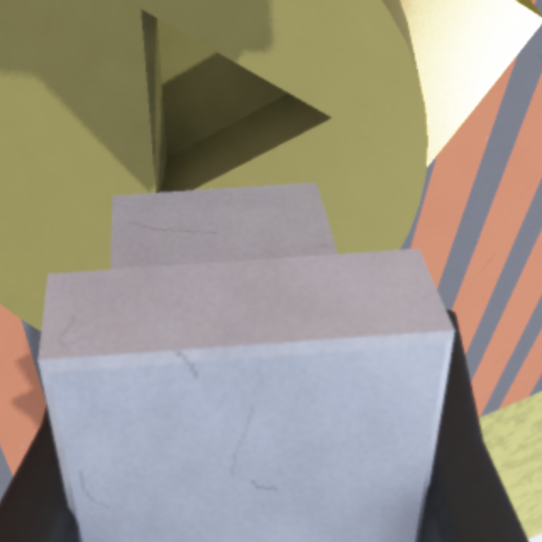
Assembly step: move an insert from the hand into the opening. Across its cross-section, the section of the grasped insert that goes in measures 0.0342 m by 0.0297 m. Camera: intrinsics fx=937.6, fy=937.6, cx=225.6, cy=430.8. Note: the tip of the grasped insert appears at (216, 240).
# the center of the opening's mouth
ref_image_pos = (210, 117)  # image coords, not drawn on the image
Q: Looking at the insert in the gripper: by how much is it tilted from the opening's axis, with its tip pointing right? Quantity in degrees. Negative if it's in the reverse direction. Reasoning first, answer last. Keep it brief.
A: Tip at (216, 240)
50 mm back along its center line: (242, 432)
If it were straight, that would be at (194, 446)
The difference has a component of 46.2 px right
At about 7.33 px/mm, that's 46.2 / 7.33 = 6.3 mm
Its back end leans asin(6.3 / 50) = 7° that way, so its tip points left
=> -7
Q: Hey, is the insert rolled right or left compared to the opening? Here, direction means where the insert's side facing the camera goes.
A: left
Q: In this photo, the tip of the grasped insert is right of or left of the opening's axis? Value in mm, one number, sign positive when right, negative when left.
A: +3.9
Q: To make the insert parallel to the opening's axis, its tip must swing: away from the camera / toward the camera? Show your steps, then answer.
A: If it were straight, the insert would be seen about 34° from end-on
It's seen about 31° from end-on
Its back end leans 34 - 31 = 3° toward the camera, so its tip points away from the camera
=> toward
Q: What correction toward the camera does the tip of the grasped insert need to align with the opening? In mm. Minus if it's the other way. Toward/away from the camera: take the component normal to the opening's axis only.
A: +9.5
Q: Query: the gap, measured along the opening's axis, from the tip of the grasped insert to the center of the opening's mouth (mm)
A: 26.0 mm
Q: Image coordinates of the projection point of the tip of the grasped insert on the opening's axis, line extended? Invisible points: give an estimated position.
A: (199, 190)
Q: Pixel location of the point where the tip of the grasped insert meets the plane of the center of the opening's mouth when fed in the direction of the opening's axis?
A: (224, 165)
